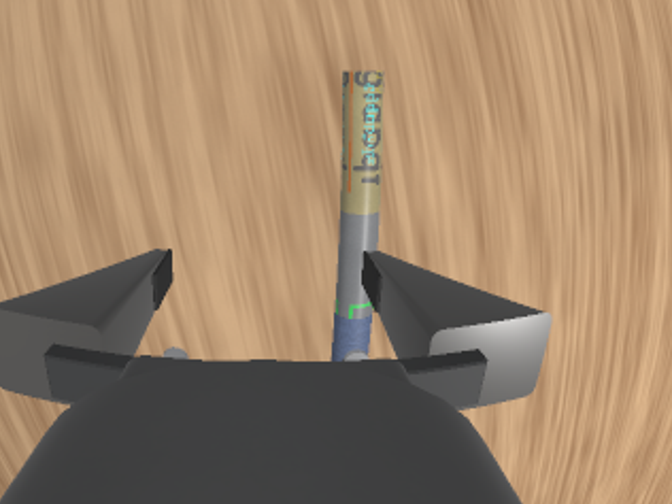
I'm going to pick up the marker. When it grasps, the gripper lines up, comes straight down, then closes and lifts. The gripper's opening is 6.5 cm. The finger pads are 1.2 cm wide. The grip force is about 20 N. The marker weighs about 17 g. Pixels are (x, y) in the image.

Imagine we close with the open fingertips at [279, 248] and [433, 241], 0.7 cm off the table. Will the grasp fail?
No.
